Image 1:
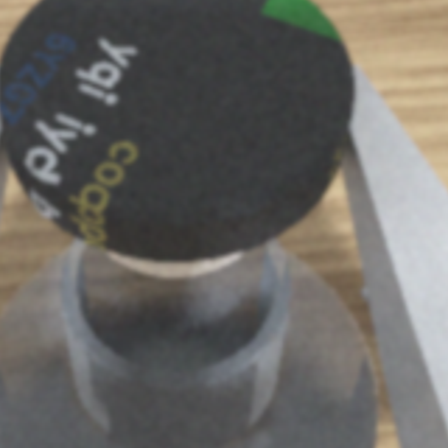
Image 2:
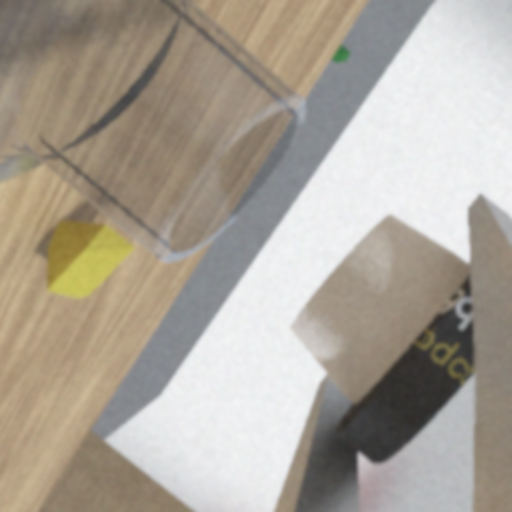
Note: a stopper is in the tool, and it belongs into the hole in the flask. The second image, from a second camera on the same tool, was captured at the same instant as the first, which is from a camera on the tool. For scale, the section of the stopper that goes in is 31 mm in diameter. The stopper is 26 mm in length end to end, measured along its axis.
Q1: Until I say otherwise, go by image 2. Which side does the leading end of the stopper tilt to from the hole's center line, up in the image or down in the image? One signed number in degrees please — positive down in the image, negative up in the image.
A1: 0
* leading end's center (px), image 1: [175, 194]
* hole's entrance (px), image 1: [175, 278]
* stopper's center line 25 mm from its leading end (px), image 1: [175, 75]
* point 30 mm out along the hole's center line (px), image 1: [175, 163]
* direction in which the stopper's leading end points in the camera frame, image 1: [0.00, 0.66, 0.76]
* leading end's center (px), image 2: [341, 271]
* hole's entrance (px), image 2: [235, 182]
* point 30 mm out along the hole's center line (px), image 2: [373, 299]
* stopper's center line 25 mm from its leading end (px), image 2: [450, 366]
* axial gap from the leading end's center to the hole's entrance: 22.8 mm
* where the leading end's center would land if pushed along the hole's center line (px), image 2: [236, 182]
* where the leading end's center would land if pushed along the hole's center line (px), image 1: [175, 277]
